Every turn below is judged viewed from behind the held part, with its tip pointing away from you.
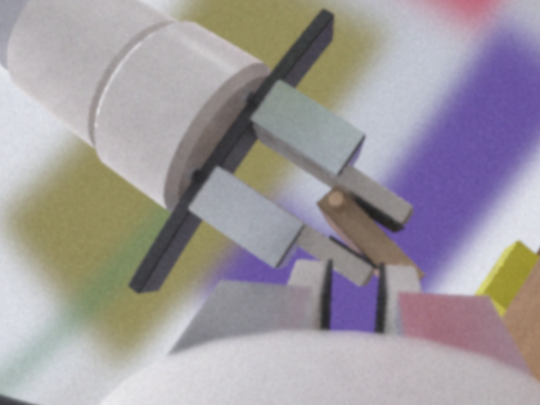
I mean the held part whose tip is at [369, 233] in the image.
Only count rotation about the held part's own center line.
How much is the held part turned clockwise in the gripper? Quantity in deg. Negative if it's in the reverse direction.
-14

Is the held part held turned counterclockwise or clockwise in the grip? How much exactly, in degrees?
14 degrees counterclockwise
